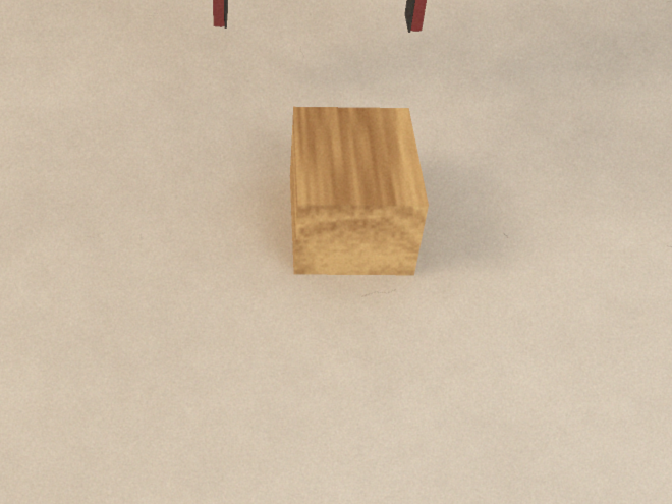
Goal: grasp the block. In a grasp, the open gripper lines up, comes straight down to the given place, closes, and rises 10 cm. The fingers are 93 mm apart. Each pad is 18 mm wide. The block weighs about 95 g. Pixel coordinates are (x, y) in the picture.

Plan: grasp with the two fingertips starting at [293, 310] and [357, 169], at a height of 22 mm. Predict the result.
A finger hits the block on the way in.
